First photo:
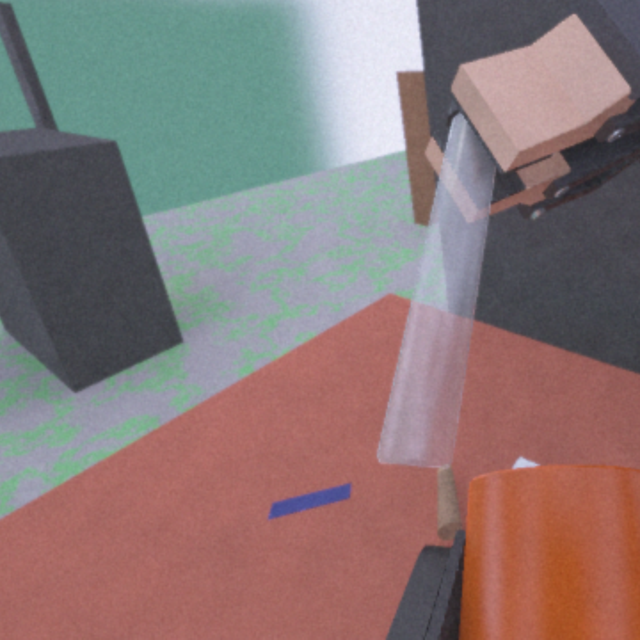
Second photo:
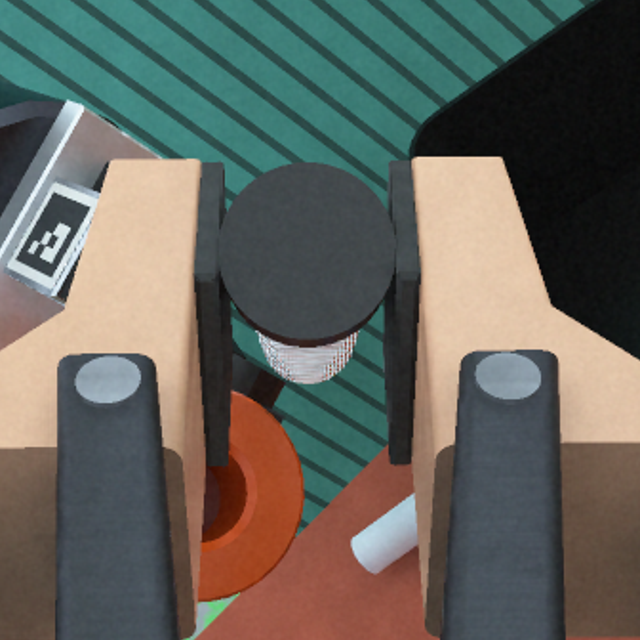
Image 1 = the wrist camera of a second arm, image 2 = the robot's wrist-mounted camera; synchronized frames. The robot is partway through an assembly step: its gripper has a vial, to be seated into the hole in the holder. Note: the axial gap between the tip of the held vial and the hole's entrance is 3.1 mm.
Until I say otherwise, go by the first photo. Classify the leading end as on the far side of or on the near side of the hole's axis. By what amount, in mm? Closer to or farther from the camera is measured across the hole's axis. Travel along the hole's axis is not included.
Far side, 6.4 mm
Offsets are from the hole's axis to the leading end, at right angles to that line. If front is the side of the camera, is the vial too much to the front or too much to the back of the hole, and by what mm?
Too much to the back, 6.4 mm.
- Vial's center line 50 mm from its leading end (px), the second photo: (307, 290)
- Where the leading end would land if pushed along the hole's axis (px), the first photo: (410, 488)
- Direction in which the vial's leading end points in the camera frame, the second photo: [0.00, 0.16, 0.99]
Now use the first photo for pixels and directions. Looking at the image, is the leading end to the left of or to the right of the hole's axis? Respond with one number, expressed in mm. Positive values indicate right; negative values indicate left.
-22.0
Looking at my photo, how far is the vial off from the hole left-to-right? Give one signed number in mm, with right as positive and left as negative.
-22.0 mm
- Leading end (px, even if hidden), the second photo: (307, 337)
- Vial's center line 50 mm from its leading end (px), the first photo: (464, 196)
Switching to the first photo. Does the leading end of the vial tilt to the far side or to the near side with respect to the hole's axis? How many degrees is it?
Far side, 8°
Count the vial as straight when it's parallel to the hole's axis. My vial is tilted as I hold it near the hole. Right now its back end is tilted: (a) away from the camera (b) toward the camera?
b
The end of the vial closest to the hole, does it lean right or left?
It leans left.
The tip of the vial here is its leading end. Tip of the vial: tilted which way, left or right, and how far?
4° to the left
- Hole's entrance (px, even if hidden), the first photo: (560, 480)
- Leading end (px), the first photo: (413, 465)
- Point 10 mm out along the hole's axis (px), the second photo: (206, 489)
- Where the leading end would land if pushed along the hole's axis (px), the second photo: (304, 340)
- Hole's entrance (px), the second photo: (198, 492)
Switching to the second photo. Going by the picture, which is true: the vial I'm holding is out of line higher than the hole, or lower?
higher
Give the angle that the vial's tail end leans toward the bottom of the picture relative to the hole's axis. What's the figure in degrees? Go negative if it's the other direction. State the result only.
2
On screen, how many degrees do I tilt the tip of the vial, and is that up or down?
2°, down
